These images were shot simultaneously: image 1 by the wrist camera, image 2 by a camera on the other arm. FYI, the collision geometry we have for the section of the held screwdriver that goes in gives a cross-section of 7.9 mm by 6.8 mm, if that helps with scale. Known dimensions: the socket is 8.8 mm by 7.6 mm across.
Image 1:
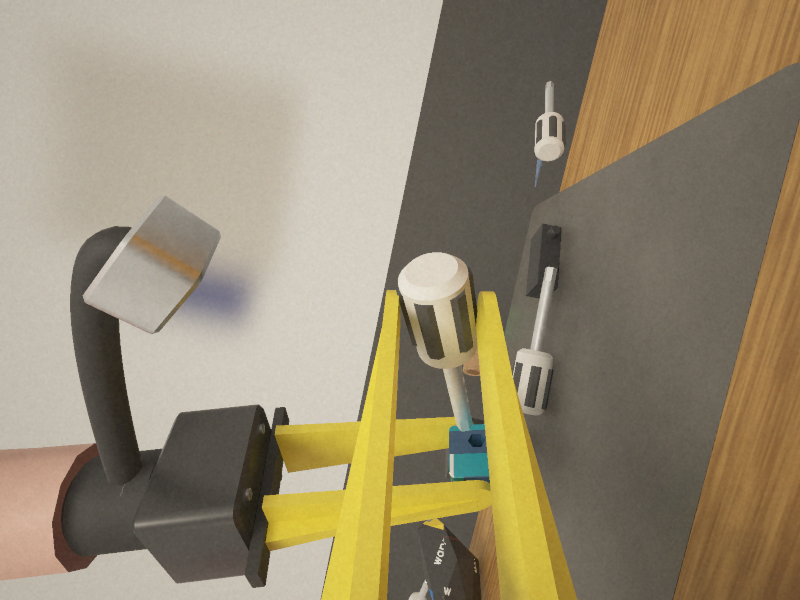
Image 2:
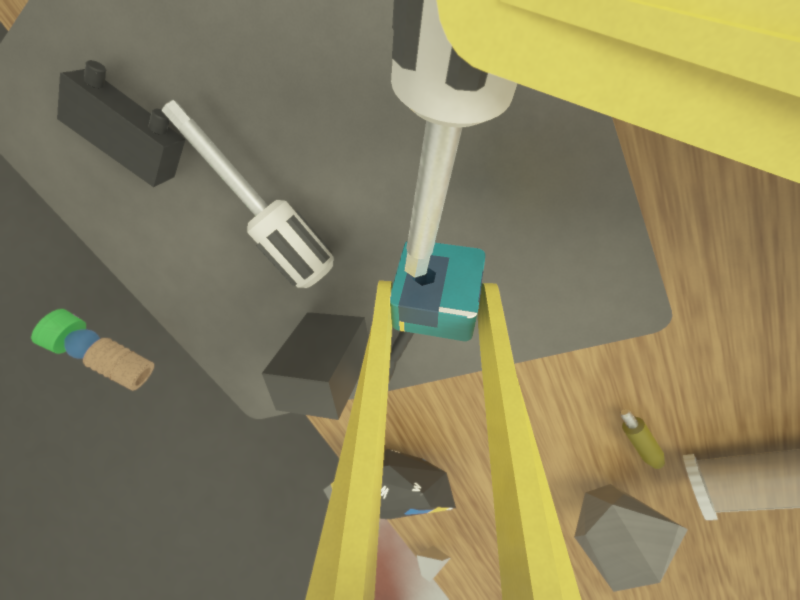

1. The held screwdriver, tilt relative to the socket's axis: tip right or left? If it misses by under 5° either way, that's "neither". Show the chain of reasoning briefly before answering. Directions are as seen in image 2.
Tip at (415, 268)
50 mm back along its center line: (442, 134)
If it were straight, that would be at (413, 126)
The difference has a component of 28.6 px right
At about 4.54 px/mm, that's 28.6 / 4.54 = 6.3 mm
Its back end leans asin(6.3 / 50) = 7° that way, so its tip points left
So: Left

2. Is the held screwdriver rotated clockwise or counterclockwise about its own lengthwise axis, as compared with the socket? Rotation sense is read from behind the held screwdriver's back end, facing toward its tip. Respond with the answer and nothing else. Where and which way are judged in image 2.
Counterclockwise

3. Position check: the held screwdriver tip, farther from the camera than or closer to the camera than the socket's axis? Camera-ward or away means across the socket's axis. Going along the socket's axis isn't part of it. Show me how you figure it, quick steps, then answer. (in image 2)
Image 2: tip at (415, 268), socket at (424, 275)
Image 1: tip at (464, 425), socket at (476, 440)
Let g be the gap along the axis, d the offset away from image 2's camera, and s the offset to the right in image 2
s ≈ -2.8 mm
In image 2 it looks 2.4 mm out along the axis: 0.61 g + 0.79 d + 0.01 s = 2.4
In image 1 it looks -4.7 mm across the axis (right is positive): 0.99 d + 0.15 s = -4.7
Solving: g = 9.6 mm, d = -4.3 mm
So: Closer

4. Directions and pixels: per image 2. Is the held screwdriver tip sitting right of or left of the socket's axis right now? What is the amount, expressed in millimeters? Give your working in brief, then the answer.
Tip at (415, 268), socket at (424, 275)
Gap along the axis ≈ 9.7 mm
Pushed straight in, it lands at (416, 286)
Its miss has a component of 8.2 px left
Scale that way ≈ 2.93 px/mm
Offset = 8.2 / 2.93 = 2.8 mm
So: 2.8 mm left

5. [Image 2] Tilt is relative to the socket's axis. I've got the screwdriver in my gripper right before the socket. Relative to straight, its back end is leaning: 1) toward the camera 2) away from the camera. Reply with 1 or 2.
1
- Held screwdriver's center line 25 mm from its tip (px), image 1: (458, 396)
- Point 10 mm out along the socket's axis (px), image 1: (474, 427)
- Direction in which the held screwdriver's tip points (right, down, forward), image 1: [0.21, 0.72, 0.66]
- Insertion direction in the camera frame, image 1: [0.18, 0.80, 0.57]
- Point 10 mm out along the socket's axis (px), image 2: (424, 257)
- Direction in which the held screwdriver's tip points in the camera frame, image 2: [-0.08, 0.52, 0.85]
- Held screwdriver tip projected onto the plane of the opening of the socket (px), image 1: (466, 437)

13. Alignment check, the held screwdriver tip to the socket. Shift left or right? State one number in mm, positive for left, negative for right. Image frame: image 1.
-4.7

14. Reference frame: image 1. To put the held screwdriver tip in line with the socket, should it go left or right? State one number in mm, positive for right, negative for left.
4.7
